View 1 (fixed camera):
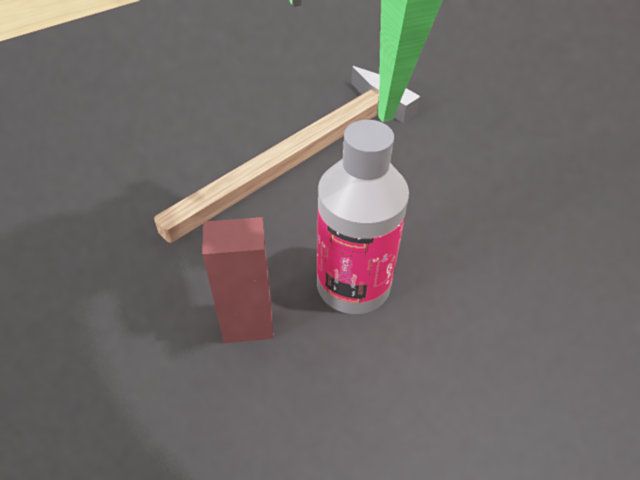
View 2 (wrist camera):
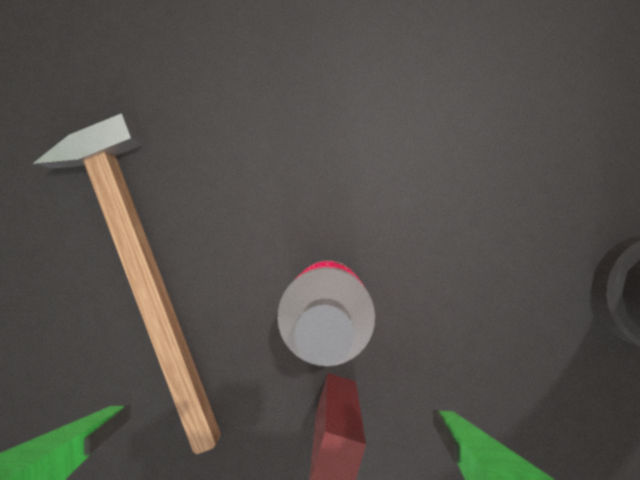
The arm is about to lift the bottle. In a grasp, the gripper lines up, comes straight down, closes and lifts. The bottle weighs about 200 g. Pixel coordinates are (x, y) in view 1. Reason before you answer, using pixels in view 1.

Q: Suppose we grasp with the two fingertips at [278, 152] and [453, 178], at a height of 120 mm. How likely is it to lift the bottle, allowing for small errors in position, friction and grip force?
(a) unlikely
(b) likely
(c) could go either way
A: Way in: clear.
The fingers overlap it by 22 mm from their tips.
Width at the pads: 27 mm
Once gripped, the pads press on it head-on.
Weight: about 200 g
Center of mass: [359, 231], 1 mm horizontally from the middle of where it's gripped
The pads can hold that.
Answer: b
